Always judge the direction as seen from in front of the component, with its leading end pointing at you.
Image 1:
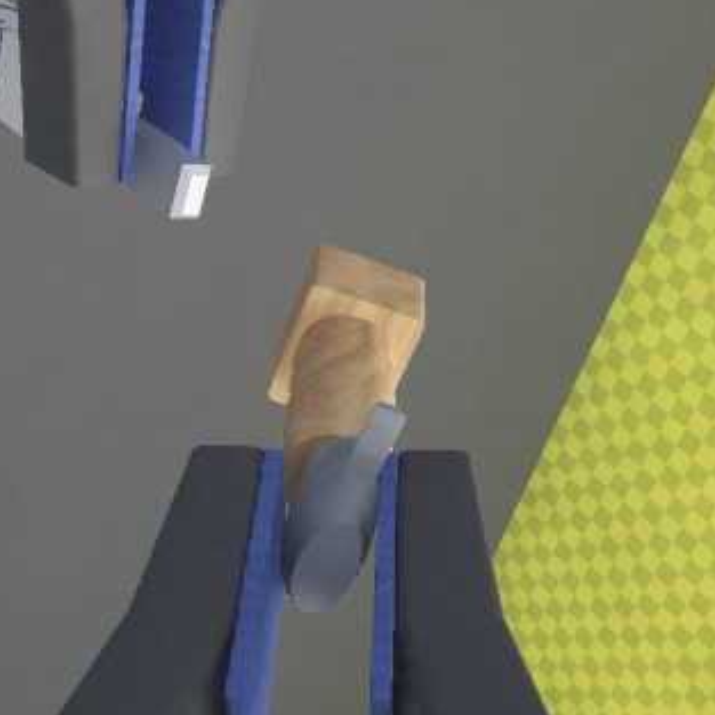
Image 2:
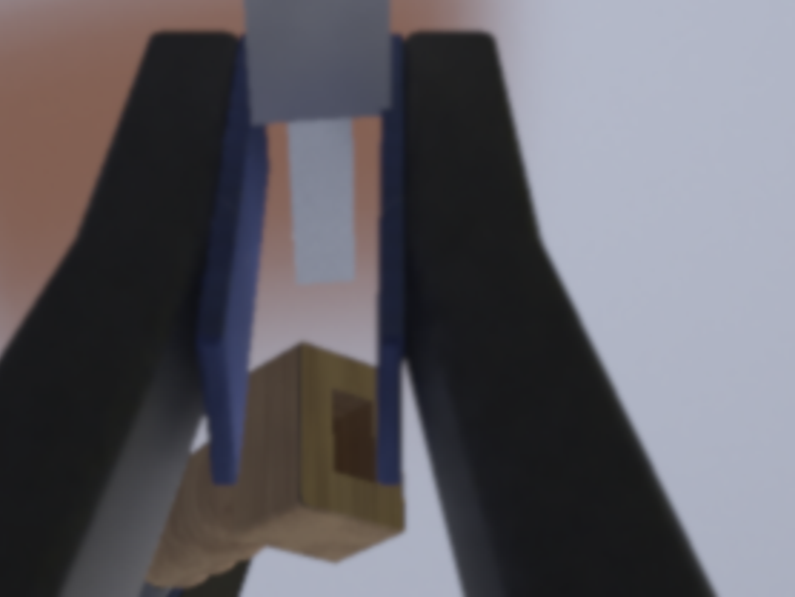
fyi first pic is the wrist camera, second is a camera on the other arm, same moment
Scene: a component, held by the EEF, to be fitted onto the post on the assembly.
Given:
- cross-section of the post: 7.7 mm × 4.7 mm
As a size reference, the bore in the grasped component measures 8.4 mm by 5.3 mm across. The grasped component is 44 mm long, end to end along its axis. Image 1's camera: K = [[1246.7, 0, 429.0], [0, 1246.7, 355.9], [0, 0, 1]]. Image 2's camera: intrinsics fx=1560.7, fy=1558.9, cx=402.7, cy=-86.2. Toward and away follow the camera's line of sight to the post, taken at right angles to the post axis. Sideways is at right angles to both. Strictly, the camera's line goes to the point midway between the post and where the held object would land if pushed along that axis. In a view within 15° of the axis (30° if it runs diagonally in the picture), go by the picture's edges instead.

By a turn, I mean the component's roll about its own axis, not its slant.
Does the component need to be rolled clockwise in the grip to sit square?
Yes
